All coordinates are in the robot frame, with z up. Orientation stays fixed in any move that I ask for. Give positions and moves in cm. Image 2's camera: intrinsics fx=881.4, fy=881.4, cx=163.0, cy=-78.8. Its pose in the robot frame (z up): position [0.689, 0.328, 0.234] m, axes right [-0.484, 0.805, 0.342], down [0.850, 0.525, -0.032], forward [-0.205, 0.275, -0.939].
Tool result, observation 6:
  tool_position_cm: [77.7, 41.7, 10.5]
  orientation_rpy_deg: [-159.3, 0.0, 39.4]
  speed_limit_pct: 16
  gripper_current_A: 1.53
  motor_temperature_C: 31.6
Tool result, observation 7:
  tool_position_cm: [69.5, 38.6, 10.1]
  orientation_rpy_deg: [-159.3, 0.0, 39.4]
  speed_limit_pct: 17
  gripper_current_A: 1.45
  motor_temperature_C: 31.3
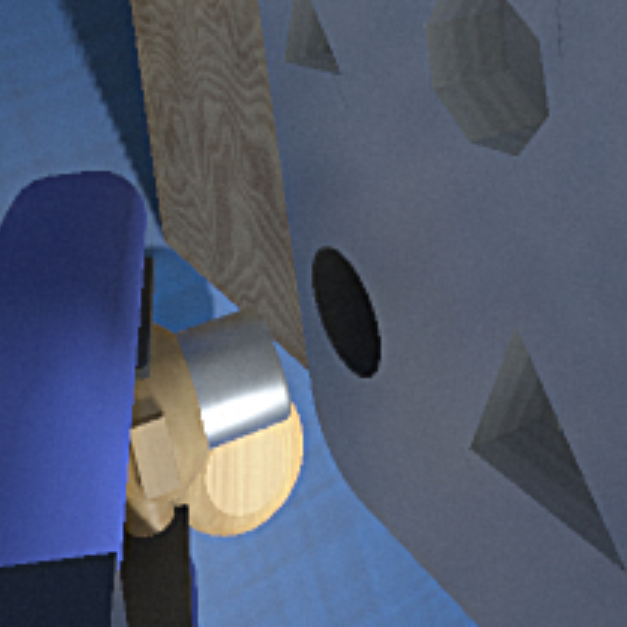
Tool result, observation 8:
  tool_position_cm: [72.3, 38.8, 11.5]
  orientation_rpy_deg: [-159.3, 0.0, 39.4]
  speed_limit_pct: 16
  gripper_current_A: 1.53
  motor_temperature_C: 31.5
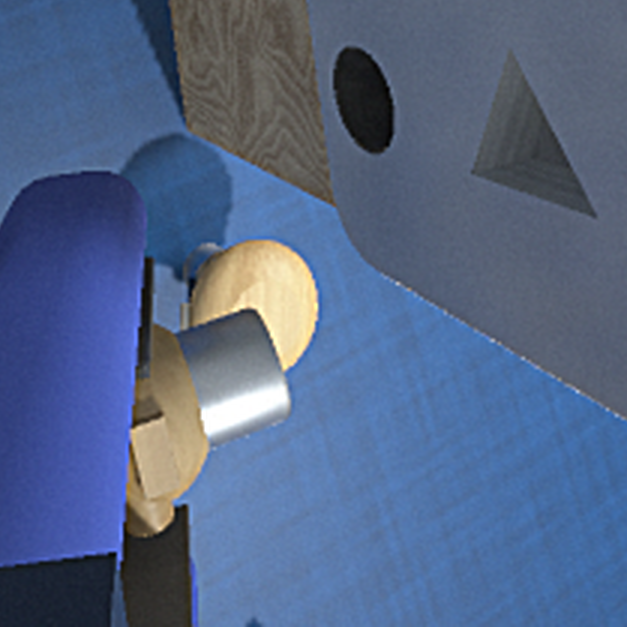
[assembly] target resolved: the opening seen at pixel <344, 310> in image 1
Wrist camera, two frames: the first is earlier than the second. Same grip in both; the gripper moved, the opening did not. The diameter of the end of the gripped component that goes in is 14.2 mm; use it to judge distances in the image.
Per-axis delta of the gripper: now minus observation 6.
[-5.4, -2.9, 1.0]

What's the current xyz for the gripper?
[72.3, 38.8, 11.5]
